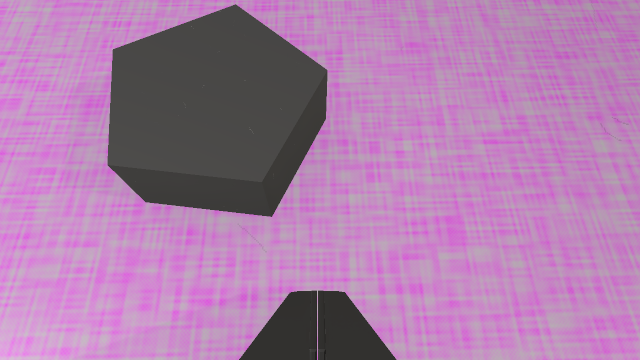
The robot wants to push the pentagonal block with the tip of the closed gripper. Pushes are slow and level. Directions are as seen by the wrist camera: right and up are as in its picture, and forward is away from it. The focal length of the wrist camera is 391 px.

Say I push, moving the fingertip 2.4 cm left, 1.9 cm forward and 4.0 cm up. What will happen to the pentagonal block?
It slides along with almost no turn.

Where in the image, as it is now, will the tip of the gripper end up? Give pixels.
(248, 166)

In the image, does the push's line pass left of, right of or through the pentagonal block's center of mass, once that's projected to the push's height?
Through it

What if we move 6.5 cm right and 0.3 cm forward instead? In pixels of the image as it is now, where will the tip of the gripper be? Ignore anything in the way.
(529, 293)

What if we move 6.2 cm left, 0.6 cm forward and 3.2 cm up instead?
(121, 190)

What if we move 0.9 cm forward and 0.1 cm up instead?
(317, 285)
